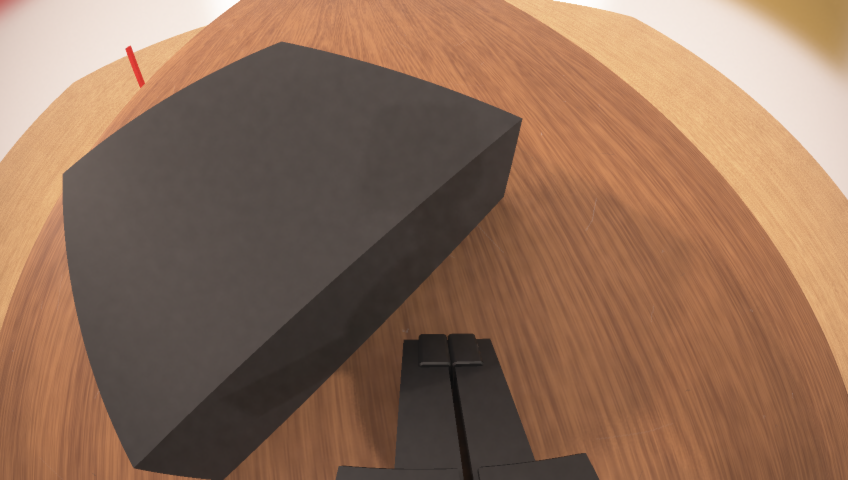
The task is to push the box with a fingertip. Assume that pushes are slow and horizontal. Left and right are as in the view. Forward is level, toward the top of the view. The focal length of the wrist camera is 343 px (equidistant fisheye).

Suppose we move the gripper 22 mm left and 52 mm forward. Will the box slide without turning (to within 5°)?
No.

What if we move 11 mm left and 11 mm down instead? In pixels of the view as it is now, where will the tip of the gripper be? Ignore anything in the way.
(414, 363)

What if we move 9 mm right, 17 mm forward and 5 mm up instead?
(469, 303)
